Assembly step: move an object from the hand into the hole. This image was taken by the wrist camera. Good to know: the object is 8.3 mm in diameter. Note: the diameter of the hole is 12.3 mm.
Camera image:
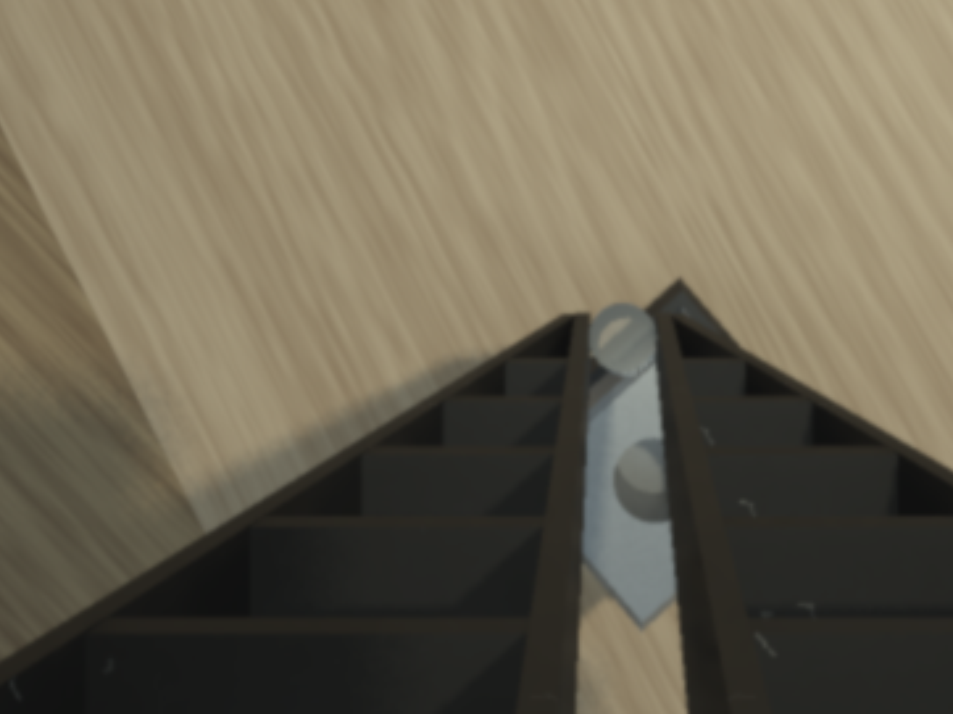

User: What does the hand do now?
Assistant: Swing the object's back end 11° down in the image, pivoting on its tip. Move the object 4 mm right and 20 mm down in the image. Then slide it straight in.
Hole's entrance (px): (654, 480)
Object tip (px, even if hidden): (626, 347)
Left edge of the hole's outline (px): (613, 480)
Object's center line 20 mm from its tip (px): (624, 342)

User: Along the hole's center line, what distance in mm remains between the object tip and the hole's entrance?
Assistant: Hard to tell from nearly end-on: probably 0 to 20 mm. A look from the side would settle it.
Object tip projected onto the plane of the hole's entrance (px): (626, 344)
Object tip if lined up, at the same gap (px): (654, 484)
